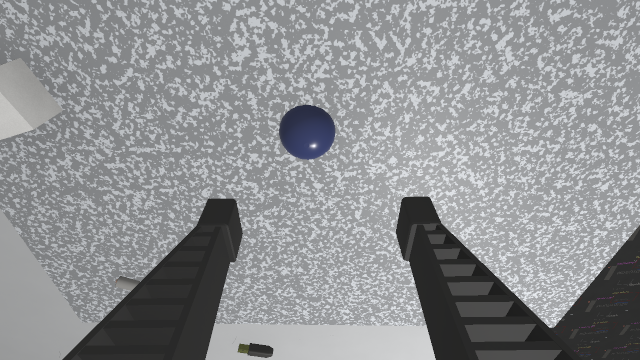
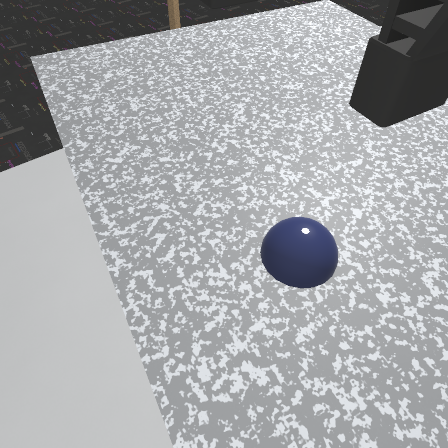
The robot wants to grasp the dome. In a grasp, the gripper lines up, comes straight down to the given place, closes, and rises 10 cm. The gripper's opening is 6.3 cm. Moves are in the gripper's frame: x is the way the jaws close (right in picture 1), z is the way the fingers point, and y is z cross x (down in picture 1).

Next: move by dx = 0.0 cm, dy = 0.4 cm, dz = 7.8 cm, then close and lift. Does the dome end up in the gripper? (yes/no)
no

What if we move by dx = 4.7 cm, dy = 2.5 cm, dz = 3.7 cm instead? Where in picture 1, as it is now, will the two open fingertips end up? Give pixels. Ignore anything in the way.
[347, 204] and [464, 203]

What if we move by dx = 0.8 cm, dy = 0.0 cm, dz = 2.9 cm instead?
[268, 175] and [402, 174]
